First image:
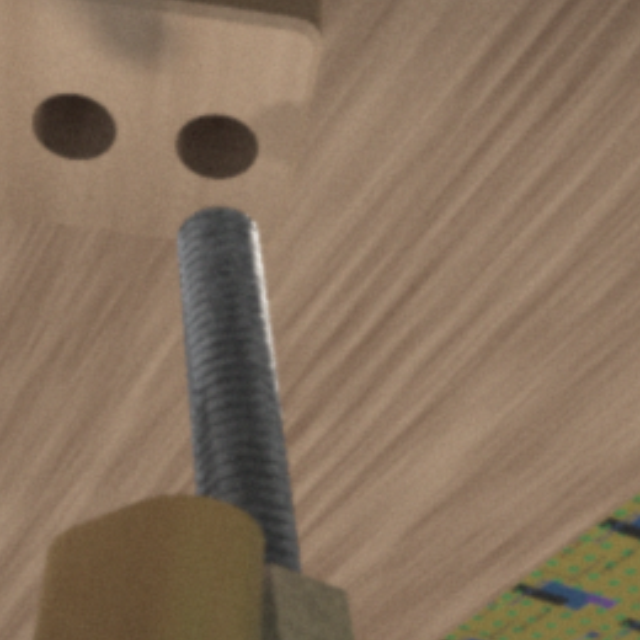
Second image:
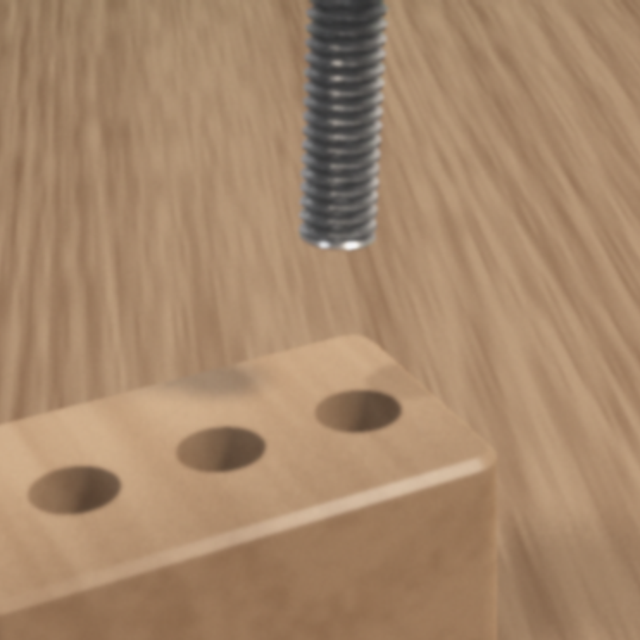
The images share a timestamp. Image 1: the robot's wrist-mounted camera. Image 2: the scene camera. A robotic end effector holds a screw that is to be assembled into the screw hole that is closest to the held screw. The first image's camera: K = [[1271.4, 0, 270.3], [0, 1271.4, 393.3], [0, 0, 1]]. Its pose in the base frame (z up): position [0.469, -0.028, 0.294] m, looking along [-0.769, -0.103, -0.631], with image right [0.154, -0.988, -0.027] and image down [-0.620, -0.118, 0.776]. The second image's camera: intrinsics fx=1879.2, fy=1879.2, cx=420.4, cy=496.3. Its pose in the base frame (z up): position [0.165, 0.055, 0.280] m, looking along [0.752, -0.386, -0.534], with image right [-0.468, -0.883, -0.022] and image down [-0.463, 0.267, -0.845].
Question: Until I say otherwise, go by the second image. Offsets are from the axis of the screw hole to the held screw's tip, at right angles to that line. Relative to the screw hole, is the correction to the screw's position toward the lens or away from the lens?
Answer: Toward the lens
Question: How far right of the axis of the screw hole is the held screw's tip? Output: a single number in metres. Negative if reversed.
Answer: -0.0016
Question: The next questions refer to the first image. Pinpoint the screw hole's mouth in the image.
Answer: (216, 147)
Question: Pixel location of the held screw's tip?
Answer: (216, 234)
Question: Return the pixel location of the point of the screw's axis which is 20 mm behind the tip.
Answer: (229, 355)
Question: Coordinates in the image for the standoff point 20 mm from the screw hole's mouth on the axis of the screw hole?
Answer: (208, 251)
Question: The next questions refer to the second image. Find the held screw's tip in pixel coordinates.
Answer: (337, 239)
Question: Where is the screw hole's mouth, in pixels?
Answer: (358, 410)
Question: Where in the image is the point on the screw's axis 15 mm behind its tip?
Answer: (342, 121)
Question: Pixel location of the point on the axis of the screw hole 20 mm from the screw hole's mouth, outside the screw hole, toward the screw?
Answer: (351, 270)
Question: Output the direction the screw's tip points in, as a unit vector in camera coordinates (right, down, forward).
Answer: [-0.06, 0.89, 0.45]
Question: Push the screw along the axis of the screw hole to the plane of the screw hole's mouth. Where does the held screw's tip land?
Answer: (344, 393)
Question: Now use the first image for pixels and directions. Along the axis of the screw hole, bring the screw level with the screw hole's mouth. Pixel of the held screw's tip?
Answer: (225, 118)
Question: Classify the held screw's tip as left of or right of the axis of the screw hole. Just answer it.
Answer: Right
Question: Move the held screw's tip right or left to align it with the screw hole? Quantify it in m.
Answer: 0.0009 m left
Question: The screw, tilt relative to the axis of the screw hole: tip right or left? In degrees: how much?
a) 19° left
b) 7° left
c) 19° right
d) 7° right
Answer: b
